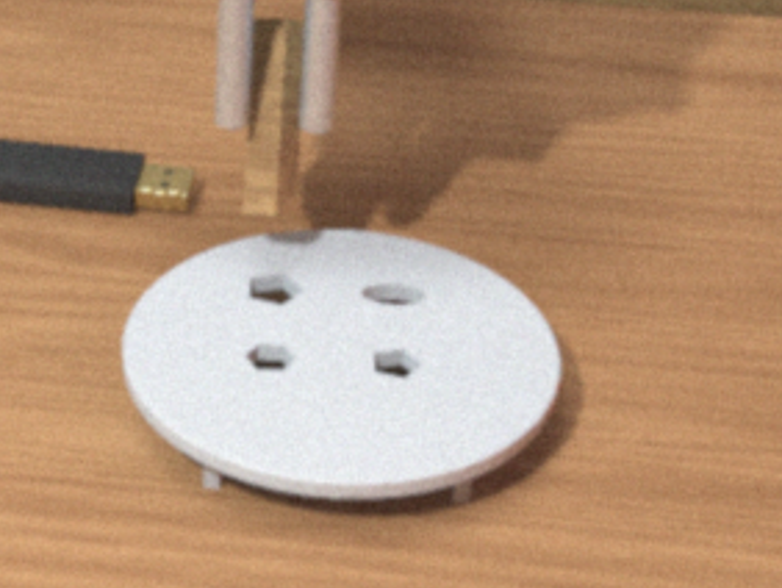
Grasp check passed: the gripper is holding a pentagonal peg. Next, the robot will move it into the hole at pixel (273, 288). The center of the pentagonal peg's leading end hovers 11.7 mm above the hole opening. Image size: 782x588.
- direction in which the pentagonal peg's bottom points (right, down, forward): [-0.05, 0.99, 0.15]
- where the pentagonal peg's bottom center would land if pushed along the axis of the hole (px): (264, 263)
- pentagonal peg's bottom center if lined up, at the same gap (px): (276, 240)
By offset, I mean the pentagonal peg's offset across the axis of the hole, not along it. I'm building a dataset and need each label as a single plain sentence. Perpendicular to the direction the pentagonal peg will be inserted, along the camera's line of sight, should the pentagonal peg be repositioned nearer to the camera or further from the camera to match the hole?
It should be repositioned nearer to the camera.
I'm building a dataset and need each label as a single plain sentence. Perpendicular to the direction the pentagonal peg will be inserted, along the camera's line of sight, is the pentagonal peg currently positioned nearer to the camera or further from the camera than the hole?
It is positioned further from the camera.
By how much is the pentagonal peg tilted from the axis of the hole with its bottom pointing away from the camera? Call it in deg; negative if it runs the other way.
-33
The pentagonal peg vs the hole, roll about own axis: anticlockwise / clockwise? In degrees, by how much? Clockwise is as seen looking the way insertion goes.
0 degrees
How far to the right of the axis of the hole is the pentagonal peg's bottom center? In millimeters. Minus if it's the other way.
-2
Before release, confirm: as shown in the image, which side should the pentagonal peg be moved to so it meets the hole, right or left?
Right
